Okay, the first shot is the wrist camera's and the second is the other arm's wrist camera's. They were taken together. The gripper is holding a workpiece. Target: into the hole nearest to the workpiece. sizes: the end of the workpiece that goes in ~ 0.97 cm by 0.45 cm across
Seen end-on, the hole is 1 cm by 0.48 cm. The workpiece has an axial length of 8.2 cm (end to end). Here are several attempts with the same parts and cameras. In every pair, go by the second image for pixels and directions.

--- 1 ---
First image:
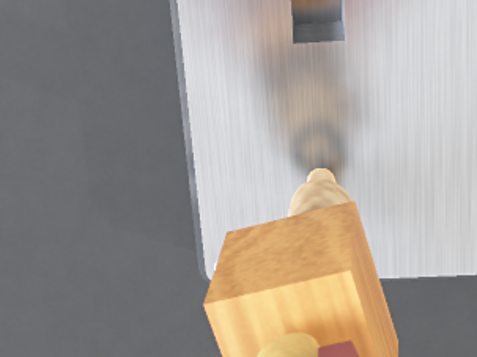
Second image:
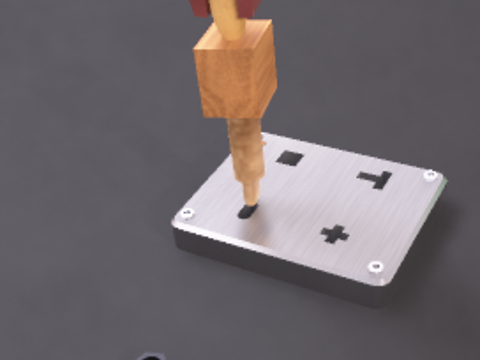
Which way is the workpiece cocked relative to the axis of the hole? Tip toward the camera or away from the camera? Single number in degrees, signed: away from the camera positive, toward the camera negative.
-5

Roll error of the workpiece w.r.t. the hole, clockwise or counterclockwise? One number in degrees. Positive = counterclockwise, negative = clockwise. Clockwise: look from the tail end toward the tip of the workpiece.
+14

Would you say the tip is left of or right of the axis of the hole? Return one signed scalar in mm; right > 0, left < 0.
+2

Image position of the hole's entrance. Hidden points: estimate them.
(247, 210)

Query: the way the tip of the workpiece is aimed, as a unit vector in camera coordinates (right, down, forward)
[0.10, 0.75, 0.66]

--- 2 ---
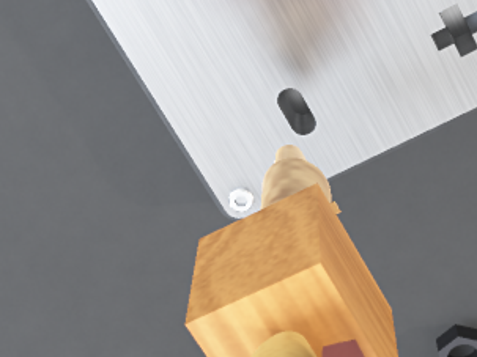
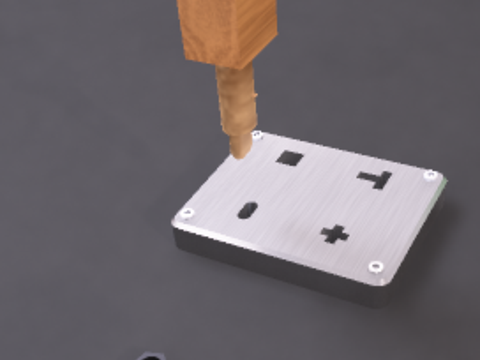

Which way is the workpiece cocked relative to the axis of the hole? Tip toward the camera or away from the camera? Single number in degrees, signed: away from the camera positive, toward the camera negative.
0

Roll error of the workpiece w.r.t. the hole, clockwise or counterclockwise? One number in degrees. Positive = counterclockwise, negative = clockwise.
0

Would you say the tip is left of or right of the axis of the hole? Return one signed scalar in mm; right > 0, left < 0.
0

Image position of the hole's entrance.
(247, 210)

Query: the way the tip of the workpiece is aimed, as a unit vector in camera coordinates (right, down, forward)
[0.07, 0.68, 0.73]

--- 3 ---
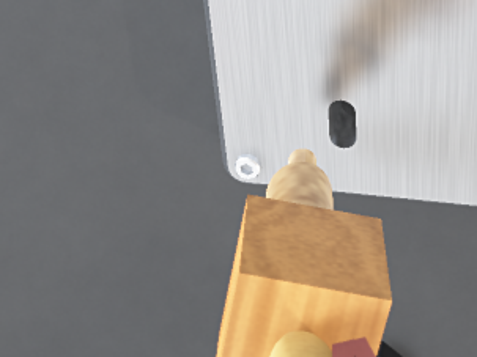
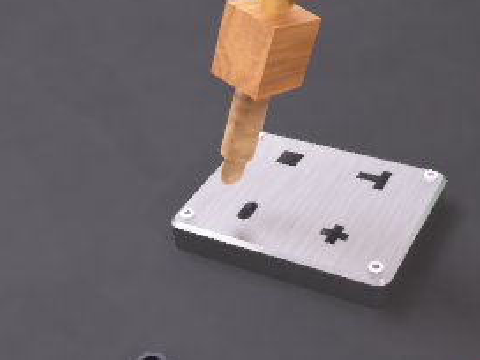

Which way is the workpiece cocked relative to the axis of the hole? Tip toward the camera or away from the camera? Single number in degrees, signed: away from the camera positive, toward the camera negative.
-3

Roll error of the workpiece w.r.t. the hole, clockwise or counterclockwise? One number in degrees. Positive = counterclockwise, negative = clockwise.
-13

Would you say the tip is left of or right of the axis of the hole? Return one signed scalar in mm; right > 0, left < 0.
-5

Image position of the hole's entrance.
(247, 210)

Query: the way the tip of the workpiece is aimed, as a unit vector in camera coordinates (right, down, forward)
[-0.24, 0.72, 0.65]

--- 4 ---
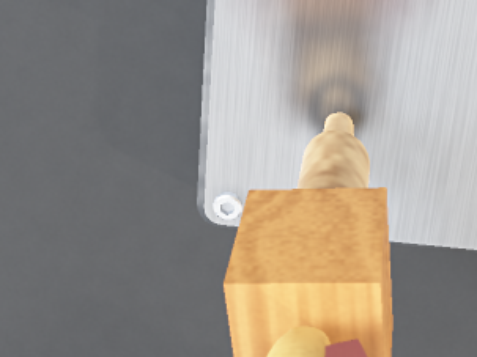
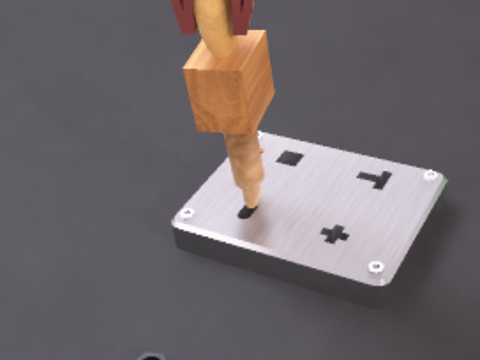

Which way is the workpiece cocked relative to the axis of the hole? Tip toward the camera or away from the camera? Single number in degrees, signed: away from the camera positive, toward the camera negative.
+2

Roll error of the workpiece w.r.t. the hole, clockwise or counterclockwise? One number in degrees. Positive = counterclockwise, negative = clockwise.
+9

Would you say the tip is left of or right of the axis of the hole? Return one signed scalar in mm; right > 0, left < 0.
+2

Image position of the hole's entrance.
(247, 210)

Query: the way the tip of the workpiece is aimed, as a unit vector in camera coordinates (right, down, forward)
[0.15, 0.65, 0.74]

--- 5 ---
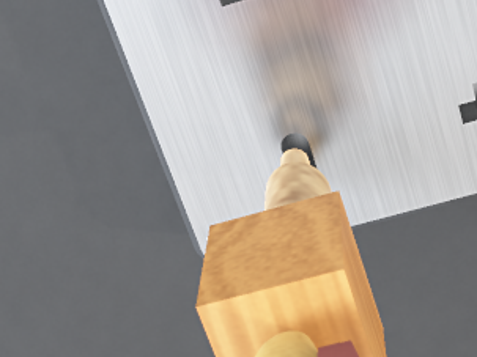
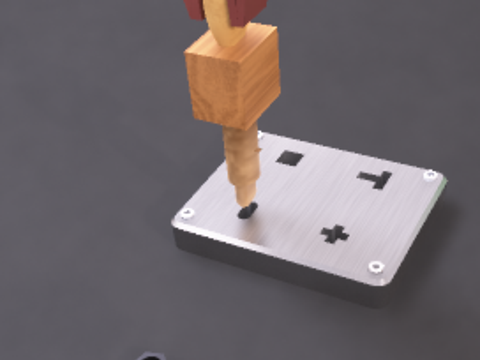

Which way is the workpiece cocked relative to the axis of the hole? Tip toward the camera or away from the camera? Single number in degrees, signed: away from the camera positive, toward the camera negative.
0

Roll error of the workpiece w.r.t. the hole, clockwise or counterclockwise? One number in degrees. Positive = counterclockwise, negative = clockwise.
0

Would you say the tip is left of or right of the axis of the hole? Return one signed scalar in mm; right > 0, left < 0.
0

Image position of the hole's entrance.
(247, 210)

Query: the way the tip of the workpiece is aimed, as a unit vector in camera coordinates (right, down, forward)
[0.07, 0.68, 0.73]
